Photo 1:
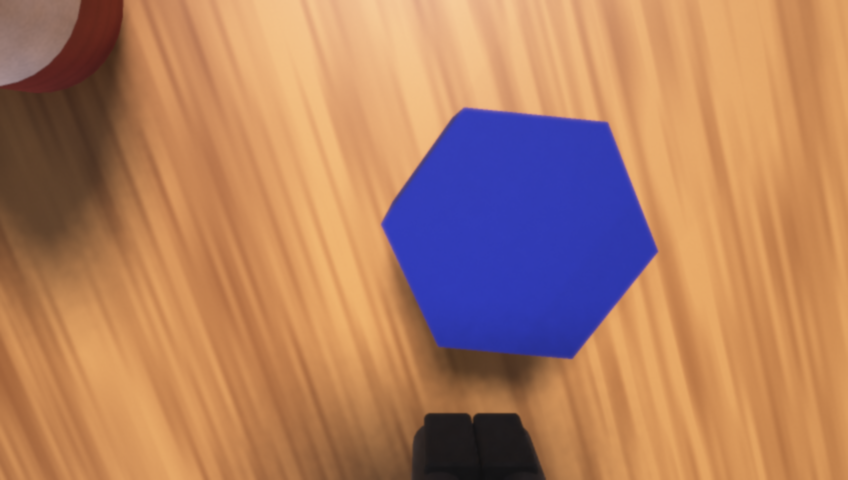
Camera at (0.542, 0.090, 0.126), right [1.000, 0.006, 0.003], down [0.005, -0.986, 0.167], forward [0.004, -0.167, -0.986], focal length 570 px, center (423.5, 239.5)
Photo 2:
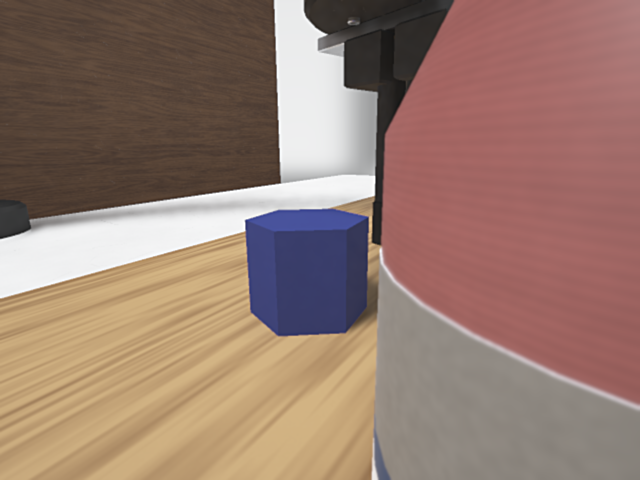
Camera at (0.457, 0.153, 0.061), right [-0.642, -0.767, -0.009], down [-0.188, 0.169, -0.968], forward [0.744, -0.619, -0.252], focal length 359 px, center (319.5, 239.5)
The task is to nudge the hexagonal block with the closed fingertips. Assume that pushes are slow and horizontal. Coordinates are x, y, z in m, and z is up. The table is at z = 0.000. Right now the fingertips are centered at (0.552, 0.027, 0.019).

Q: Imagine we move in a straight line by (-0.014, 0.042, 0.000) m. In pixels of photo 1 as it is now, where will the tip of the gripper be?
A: (403, 257)

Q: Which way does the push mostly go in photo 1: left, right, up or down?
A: up

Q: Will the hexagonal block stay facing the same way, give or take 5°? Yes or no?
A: No
